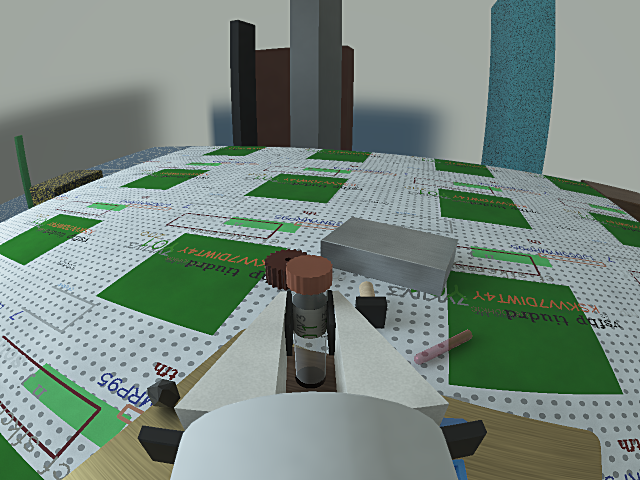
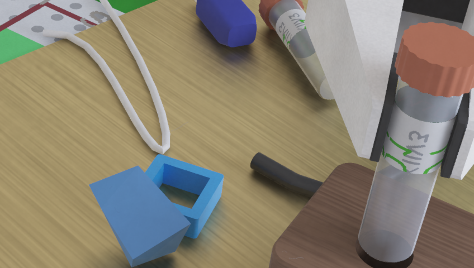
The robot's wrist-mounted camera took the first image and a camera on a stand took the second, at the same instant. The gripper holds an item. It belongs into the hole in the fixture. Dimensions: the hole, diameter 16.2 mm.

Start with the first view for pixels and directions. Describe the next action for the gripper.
It's lined up and straight, so slide it straight in.
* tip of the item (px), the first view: (310, 374)
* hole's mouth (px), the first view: (310, 377)
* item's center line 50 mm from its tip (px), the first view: (309, 296)
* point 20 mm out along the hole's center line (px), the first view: (310, 350)
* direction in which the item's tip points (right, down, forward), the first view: [-0.01, 0.90, 0.43]
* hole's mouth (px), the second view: (384, 250)
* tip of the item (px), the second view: (385, 244)
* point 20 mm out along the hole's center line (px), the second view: (400, 196)
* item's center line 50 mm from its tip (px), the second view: (427, 97)
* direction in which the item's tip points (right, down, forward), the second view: [-0.11, 0.78, 0.61]
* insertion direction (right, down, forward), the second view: [-0.11, 0.78, 0.61]
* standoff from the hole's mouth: 2.3 mm
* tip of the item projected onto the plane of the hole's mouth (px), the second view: (383, 249)
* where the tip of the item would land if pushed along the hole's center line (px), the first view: (311, 377)
